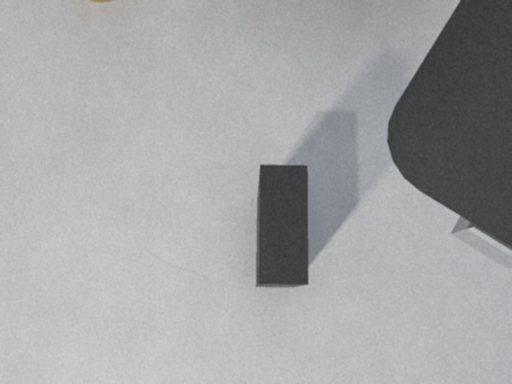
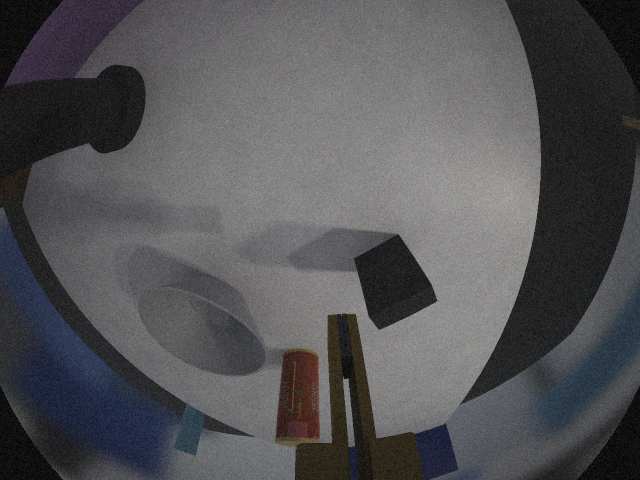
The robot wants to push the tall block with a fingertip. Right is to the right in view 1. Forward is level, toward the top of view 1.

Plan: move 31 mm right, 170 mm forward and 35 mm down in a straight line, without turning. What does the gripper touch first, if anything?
Nothing
